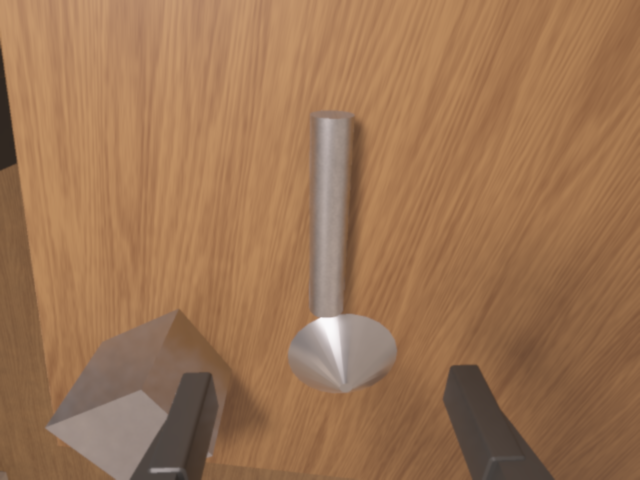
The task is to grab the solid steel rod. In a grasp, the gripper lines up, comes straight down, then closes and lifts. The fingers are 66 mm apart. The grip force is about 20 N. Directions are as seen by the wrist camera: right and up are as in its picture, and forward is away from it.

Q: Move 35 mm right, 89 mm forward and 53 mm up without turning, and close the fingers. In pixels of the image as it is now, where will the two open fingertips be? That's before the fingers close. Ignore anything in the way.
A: (329, 220) and (454, 218)

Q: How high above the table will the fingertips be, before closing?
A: 11 mm

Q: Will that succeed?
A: No
